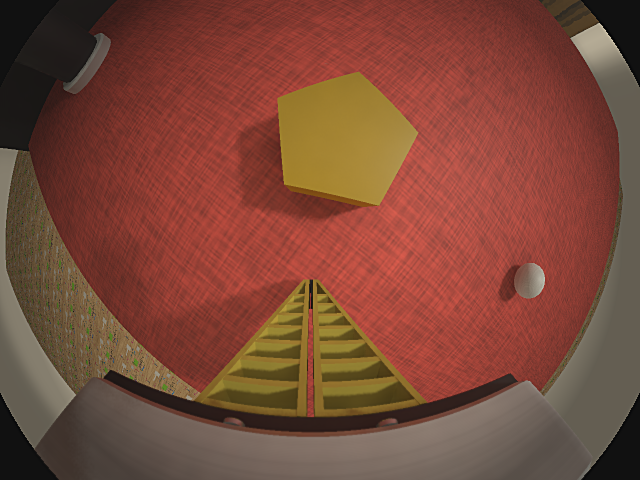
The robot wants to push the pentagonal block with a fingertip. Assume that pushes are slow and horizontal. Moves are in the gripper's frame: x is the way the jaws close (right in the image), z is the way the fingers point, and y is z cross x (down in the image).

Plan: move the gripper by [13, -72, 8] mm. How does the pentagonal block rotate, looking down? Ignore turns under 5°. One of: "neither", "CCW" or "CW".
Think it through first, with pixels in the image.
The push goes from [311, 284] to [335, 166].
In the image, it goes mostly up.
The center of mass is at [341, 142].
The push's line passes through the center of mass.
Pushing up, through the center of mass, slides it with almost no turn.
Answer: neither

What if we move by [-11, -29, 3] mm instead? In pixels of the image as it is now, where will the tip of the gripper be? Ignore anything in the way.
[292, 237]

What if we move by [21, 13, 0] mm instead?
[343, 303]

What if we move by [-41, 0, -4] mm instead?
[244, 285]

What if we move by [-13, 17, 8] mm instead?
[292, 301]
